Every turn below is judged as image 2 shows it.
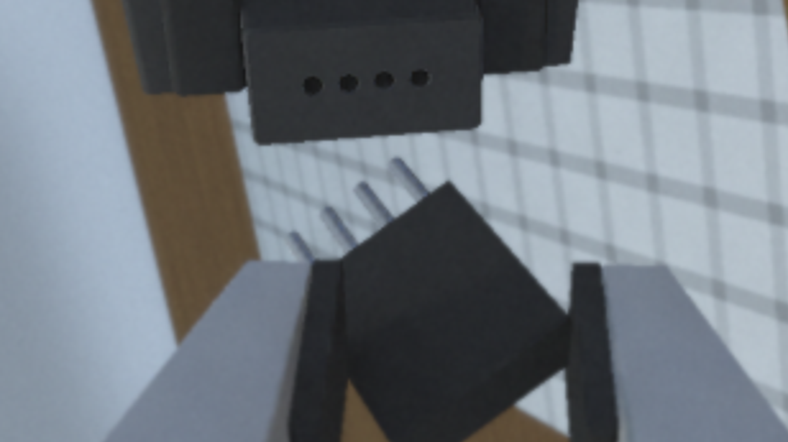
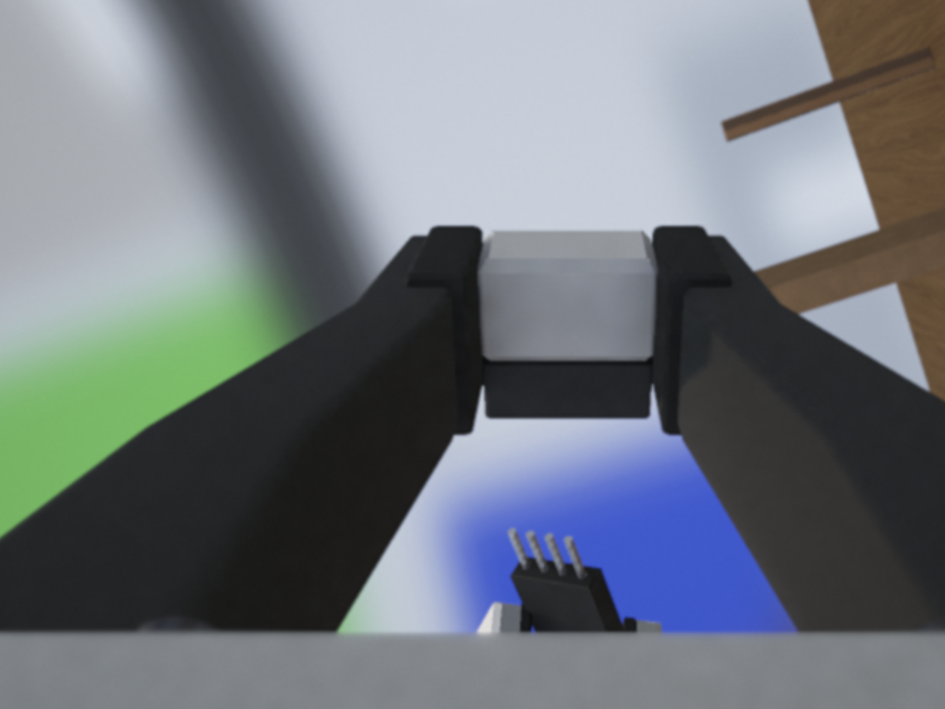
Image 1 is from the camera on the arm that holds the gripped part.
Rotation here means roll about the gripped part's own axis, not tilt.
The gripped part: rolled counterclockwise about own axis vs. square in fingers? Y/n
no

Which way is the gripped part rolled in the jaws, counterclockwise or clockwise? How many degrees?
26.4 degrees clockwise

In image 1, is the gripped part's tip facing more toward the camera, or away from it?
away
